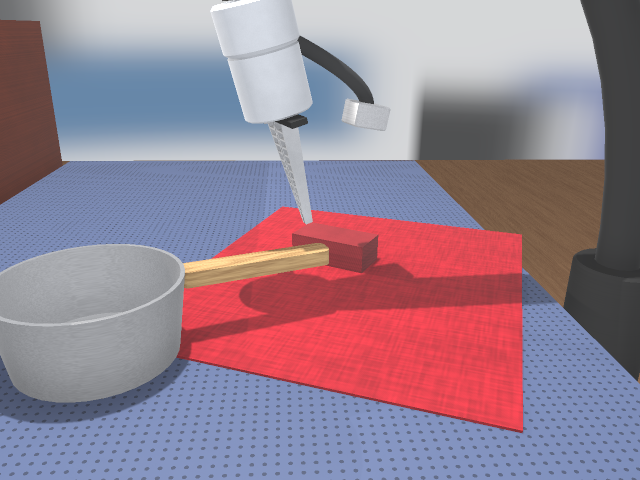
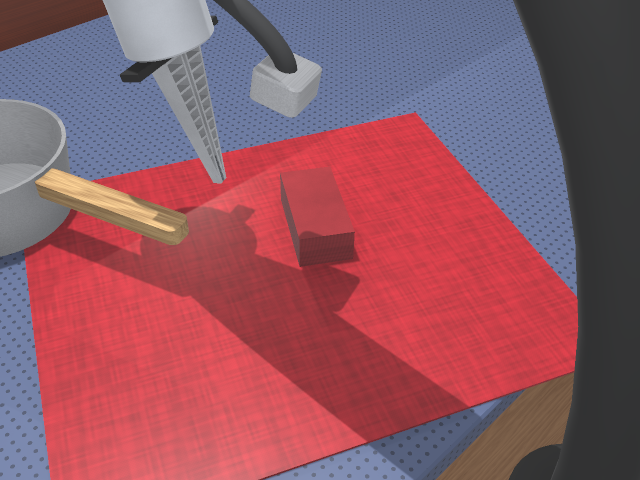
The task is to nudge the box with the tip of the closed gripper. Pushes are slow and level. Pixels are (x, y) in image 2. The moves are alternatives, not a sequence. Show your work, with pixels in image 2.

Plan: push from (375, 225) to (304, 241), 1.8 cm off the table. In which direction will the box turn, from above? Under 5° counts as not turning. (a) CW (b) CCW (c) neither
Center of mass: (315, 214)
Looking along the push, its line passes 3.2 cm left of the center of mass.
Pushing on the left turns it clockwise.
Answer: a

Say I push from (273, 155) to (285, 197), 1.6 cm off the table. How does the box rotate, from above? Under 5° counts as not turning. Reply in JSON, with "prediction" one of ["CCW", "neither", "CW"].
Center of mass: (315, 214)
Looking along the push, its line passes 2.2 cm right of the center of mass.
Pushing on the right turns it counterclockwise.
Answer: {"prediction": "CCW"}

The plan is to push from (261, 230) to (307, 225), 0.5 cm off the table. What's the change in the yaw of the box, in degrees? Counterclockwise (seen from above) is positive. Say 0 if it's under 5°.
Center of mass: (315, 214)
Looking along the push, its line passes 0.1 cm right of the center of mass.
That leaves almost no lever to turn it.
Answer: 0

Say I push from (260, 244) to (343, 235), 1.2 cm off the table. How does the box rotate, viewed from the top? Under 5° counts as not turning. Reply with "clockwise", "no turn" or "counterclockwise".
Center of mass: (315, 214)
Looking along the push, its line passes 2.7 cm right of the center of mass.
Pushing on the right turns it counterclockwise.
Answer: counterclockwise

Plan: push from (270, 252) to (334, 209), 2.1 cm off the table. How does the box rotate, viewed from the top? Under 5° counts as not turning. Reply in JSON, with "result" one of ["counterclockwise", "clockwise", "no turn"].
Center of mass: (315, 214)
Looking along the push, its line passes 1.1 cm right of the center of mass.
Pushing on the right turns it counterclockwise.
Answer: {"result": "counterclockwise"}

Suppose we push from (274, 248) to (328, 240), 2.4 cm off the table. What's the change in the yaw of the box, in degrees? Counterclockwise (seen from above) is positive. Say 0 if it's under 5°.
Center of mass: (315, 214)
Looking along the push, its line passes 4.3 cm right of the center of mass.
Pushing on the right turns it counterclockwise.
Answer: 24

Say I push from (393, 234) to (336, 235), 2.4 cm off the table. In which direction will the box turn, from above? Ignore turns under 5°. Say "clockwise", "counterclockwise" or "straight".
Center of mass: (315, 214)
Looking along the push, its line passes 3.6 cm left of the center of mass.
Pushing on the left turns it clockwise.
Answer: clockwise

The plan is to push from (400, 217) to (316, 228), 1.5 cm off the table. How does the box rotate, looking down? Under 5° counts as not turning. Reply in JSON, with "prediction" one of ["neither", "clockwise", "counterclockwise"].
Center of mass: (315, 214)
Looking along the push, its line passes 1.7 cm left of the center of mass.
Pushing on the left turns it clockwise.
Answer: {"prediction": "clockwise"}
